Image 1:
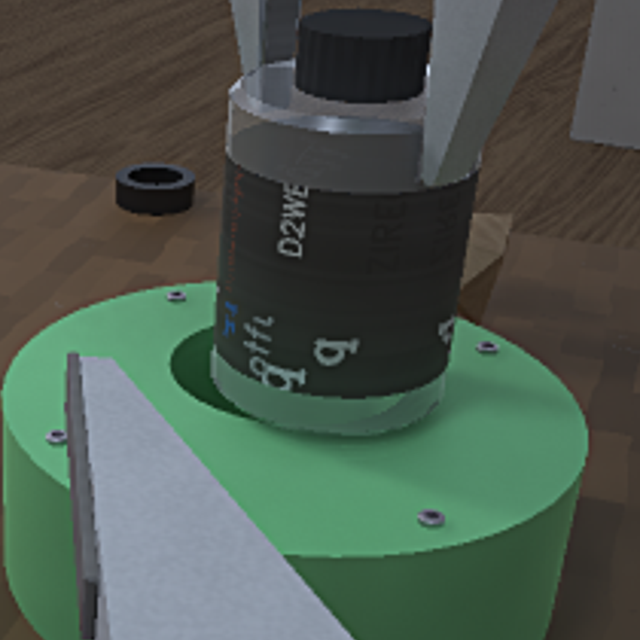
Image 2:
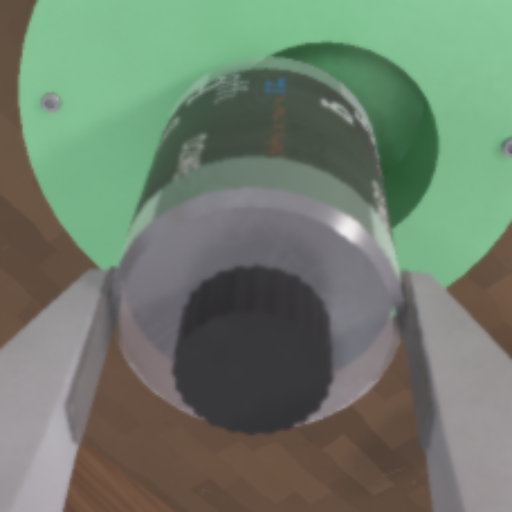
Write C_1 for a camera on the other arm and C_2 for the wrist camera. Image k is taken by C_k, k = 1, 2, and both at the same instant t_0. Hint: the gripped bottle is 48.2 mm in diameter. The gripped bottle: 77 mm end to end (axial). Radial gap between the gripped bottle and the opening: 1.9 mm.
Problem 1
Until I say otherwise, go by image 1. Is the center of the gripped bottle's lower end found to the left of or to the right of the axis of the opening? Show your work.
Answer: Leading end at [324, 384], opening at [287, 367]
Gap along the axis ≈ 1.7 mm
Pushed straight in, it lands at [323, 391]
Its miss has a component of 38.7 px to the right
Scale that way ≈ 4.71 px/mm
Offset = 38.7 / 4.71 = 8.2 mm
Final answer: Right

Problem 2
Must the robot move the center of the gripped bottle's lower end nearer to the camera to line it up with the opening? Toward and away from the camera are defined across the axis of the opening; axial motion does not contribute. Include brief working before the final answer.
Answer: Image 1: leading end at [324, 384], opening at [287, 367]
Image 2: leading end at [268, 155], opening at [325, 151]
Let g be the gap along the axis, d the offset away from image 1's camera, and s the offset to the right in image 1
s ≈ 8.2 mm
In image 1 it looks -2.9 mm out along the axis: 0.89 g + 0.45 d - 0.01 s = -2.9
In image 2 it looks -12.7 mm across the axis (right is positive): 0.73 d - 0.69 s = -12.7
Solving: g = 1.7 mm, d = -9.6 mm
Final answer: No

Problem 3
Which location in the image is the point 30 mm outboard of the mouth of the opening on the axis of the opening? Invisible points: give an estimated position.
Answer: [299, 241]

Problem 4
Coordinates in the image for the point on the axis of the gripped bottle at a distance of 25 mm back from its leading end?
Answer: [336, 276]

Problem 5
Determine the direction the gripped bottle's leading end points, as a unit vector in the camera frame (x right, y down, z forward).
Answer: [0.02, 0.88, 0.47]

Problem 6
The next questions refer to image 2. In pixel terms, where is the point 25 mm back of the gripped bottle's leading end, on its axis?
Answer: [264, 209]

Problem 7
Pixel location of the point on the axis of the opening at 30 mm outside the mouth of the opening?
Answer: [328, 216]

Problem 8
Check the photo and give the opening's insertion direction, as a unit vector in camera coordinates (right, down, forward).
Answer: [0.01, -0.57, 0.82]

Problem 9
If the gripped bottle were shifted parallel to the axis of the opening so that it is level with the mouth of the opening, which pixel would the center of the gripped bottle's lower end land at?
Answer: [268, 152]
